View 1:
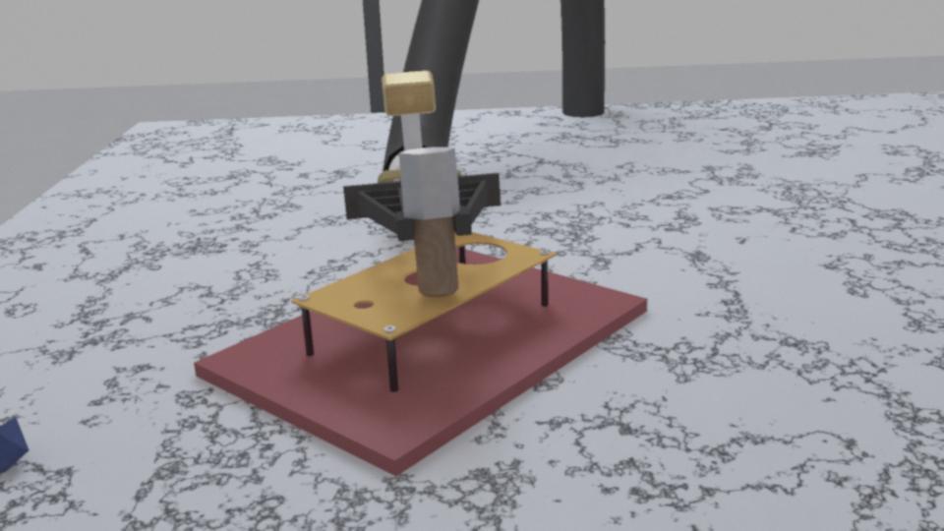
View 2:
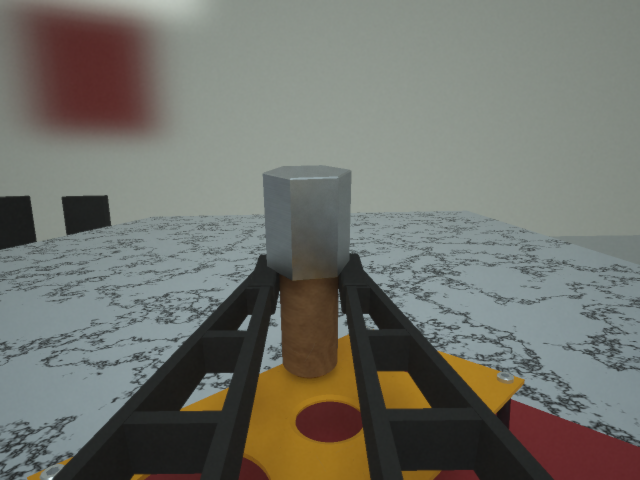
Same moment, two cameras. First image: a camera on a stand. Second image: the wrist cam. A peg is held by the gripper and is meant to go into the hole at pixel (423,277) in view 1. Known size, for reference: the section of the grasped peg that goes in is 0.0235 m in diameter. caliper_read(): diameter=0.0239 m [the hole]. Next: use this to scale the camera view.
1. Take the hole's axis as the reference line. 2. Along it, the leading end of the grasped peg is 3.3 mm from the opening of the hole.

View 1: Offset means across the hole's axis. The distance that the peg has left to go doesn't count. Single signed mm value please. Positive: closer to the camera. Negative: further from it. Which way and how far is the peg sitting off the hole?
32.5
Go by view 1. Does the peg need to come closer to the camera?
No.
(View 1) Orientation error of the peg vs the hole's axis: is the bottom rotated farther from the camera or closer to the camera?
closer
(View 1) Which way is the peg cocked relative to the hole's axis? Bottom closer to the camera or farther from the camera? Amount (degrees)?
closer, 9°
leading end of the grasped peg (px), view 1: [439, 292]
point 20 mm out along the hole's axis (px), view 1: [421, 246]
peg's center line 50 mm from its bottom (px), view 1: [431, 207]
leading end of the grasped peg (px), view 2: [310, 363]
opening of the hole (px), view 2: [329, 417]
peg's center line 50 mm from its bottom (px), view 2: [308, 254]
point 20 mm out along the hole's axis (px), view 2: [328, 363]
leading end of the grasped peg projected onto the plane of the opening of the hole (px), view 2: [310, 370]
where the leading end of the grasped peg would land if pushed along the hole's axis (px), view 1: [439, 297]
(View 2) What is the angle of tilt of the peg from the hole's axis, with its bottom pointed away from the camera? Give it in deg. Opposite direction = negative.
9
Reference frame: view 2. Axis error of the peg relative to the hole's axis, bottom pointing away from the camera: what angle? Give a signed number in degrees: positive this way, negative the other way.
9
